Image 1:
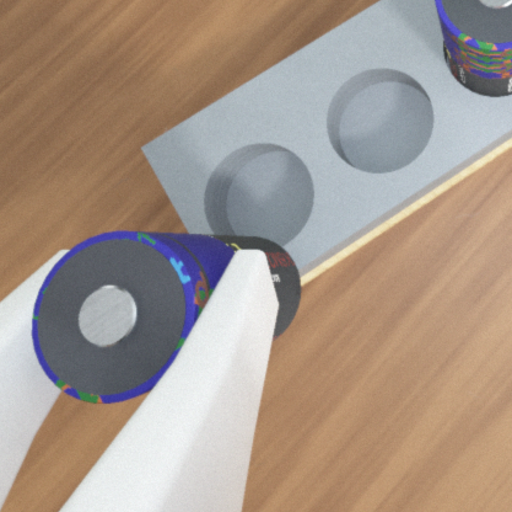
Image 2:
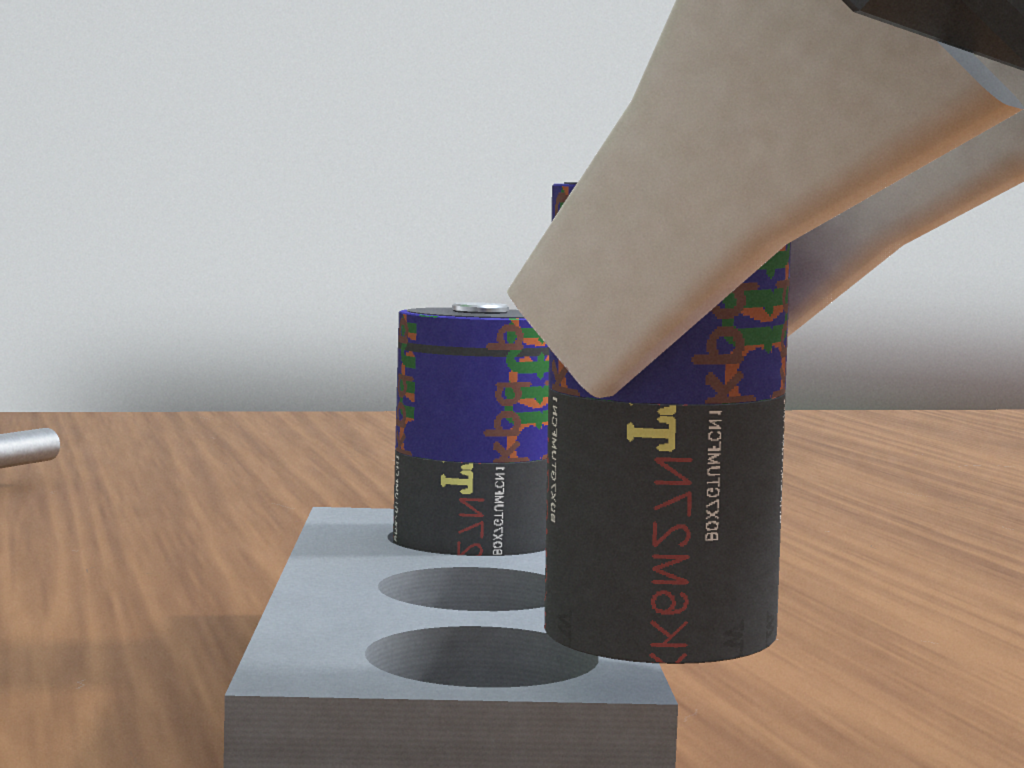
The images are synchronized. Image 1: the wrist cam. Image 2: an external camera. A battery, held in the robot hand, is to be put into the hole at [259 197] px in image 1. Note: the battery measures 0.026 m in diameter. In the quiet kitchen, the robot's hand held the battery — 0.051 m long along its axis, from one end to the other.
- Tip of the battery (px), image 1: (247, 292)
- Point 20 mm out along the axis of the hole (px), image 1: (225, 190)
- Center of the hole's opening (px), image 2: (481, 654)
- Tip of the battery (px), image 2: (659, 632)
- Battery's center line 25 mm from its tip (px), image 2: (665, 411)
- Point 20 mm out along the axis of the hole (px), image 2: (487, 488)
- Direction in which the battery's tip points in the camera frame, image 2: [-0.02, 0.99, 0.13]
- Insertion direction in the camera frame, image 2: [-0.03, 0.99, 0.10]
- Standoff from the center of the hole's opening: 6.1 mm
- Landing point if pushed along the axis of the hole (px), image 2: (657, 685)
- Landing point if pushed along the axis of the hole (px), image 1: (257, 290)

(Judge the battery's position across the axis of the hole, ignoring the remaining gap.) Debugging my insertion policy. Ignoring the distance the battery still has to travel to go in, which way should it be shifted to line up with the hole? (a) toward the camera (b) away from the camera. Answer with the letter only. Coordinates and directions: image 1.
b

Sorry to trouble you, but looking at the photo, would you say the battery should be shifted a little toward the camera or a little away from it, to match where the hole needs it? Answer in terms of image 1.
away

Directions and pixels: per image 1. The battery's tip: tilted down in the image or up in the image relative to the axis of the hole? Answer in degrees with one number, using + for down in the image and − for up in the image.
0.0

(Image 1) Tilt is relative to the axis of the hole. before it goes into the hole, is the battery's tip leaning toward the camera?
yes

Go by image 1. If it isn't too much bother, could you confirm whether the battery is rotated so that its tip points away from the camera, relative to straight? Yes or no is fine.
No
